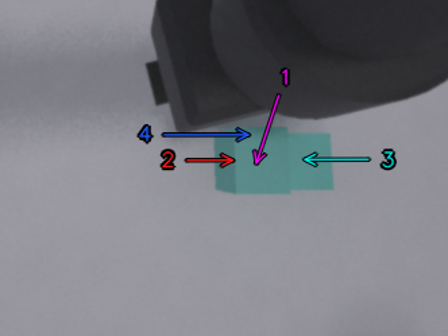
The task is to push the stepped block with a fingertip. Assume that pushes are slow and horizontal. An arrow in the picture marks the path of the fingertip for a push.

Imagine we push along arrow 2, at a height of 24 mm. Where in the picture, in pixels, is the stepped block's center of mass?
[259, 161]

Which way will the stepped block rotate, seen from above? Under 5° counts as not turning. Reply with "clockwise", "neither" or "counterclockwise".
neither
